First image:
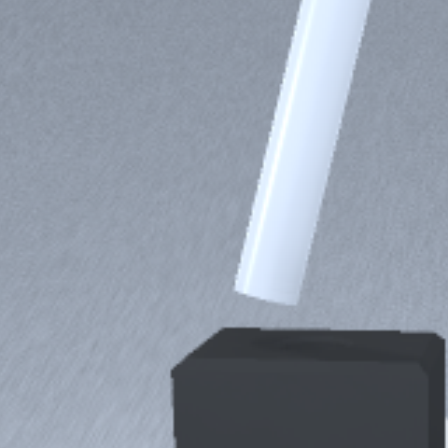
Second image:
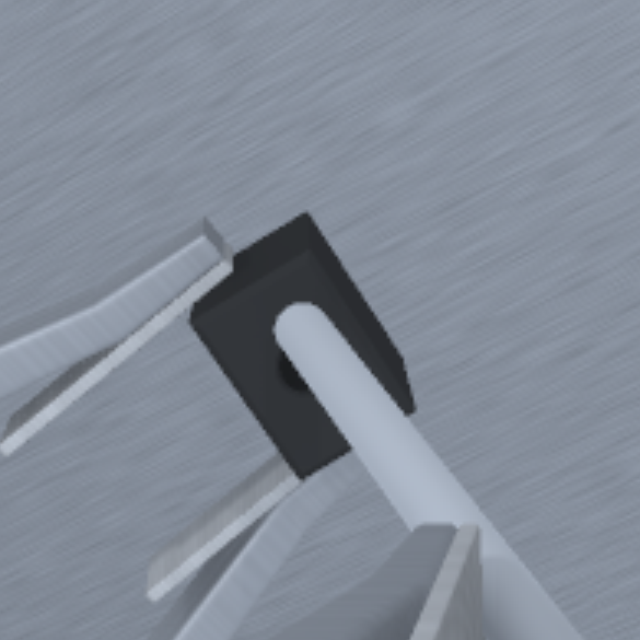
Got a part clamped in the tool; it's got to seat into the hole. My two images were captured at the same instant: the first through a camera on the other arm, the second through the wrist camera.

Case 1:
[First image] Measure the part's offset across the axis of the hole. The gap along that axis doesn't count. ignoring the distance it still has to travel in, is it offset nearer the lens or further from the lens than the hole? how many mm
further from the lens, 3.9 mm
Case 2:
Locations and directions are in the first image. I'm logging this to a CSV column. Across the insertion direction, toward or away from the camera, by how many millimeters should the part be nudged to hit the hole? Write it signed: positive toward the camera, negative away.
3.9
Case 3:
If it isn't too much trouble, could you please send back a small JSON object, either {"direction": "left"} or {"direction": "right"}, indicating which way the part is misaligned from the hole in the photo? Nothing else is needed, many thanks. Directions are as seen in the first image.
{"direction": "left"}
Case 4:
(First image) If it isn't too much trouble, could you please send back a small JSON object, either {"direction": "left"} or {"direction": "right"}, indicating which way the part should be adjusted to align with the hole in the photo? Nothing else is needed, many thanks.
{"direction": "right"}
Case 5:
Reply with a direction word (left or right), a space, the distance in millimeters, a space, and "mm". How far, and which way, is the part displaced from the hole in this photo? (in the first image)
left 5.0 mm
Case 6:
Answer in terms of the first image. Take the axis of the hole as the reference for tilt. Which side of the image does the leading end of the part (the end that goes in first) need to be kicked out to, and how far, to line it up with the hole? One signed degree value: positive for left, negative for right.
-15°
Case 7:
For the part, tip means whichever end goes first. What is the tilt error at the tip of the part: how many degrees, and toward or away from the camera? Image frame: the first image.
5° toward the camera
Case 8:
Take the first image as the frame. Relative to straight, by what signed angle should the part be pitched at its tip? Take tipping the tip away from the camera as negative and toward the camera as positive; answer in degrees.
-5°
